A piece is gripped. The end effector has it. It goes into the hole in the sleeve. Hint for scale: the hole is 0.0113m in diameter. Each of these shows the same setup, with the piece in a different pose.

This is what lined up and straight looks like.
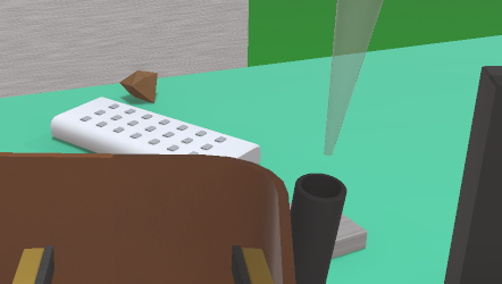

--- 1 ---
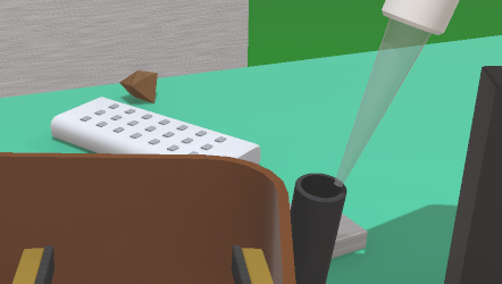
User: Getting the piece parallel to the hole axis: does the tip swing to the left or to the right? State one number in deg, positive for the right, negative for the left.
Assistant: 12

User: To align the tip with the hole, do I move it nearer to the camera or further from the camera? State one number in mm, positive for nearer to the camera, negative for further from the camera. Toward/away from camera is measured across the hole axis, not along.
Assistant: -1

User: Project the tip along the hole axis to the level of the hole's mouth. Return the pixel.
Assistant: [336, 190]

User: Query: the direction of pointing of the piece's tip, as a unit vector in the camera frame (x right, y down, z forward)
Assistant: [-0.32, 0.88, 0.34]

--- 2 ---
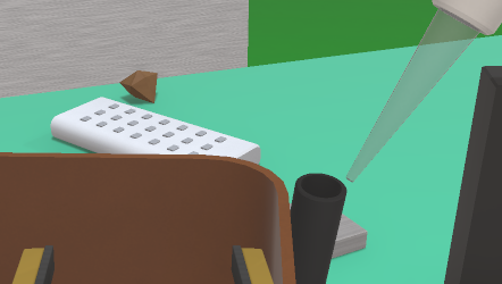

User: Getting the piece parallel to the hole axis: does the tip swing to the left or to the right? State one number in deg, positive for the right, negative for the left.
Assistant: 21

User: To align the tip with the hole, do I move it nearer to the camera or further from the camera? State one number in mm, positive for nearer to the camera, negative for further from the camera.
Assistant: -13

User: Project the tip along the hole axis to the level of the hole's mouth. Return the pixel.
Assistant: [340, 217]

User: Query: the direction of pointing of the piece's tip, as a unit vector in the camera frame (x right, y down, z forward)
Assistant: [-0.48, 0.81, 0.33]

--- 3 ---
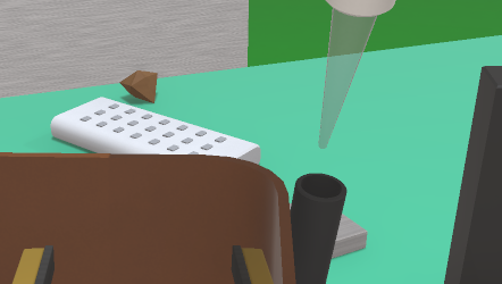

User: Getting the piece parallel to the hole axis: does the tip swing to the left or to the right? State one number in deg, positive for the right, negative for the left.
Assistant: 2

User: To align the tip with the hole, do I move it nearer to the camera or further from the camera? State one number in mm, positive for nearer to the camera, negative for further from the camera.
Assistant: 4

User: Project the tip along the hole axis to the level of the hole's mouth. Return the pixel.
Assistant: [315, 177]

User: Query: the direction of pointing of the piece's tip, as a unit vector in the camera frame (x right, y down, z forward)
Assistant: [-0.01, 0.69, 0.73]

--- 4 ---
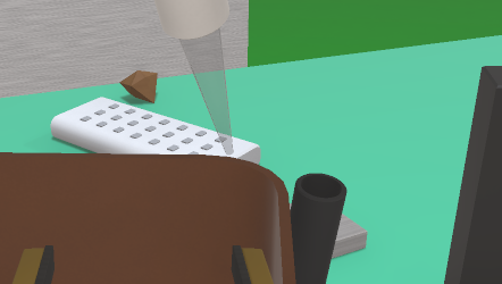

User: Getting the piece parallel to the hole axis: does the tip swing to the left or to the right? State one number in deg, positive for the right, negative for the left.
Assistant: -14

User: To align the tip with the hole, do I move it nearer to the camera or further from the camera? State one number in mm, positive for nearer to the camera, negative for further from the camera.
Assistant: 1

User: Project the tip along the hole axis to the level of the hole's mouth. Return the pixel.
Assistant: [227, 169]

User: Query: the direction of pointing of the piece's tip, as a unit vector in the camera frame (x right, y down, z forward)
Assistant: [0.26, 0.64, 0.73]

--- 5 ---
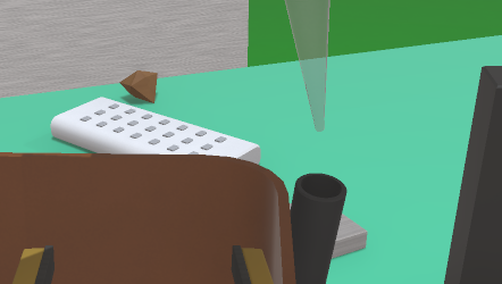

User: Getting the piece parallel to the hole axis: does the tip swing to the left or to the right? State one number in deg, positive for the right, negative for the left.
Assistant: -12

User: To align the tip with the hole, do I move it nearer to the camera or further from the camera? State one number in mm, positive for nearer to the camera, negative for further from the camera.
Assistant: 0

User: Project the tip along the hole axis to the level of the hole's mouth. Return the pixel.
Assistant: [309, 183]

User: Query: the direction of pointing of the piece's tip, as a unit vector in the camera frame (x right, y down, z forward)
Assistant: [0.23, 0.66, 0.72]

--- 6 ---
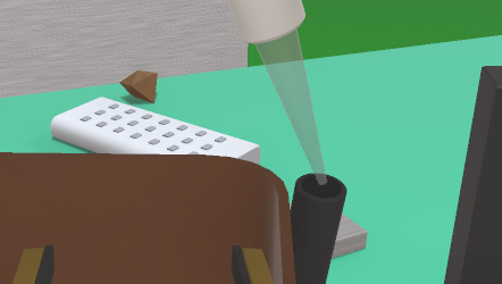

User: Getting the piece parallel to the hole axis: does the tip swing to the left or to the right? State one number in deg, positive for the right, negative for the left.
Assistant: -24

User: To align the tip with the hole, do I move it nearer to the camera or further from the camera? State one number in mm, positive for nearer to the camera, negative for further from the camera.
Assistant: -4

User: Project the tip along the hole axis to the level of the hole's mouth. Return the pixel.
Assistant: [320, 194]

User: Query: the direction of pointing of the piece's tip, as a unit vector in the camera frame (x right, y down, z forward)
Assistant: [0.37, 0.80, 0.47]

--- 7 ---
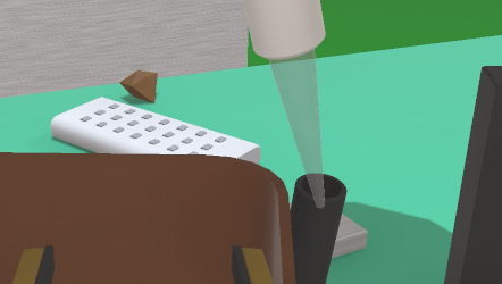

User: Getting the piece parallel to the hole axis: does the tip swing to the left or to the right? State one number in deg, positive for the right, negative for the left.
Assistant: -18

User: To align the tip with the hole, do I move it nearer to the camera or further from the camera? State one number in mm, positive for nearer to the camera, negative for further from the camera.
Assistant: -14

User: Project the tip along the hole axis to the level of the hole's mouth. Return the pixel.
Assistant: [318, 216]

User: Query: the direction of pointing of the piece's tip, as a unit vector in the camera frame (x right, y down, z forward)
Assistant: [0.28, 0.81, 0.52]
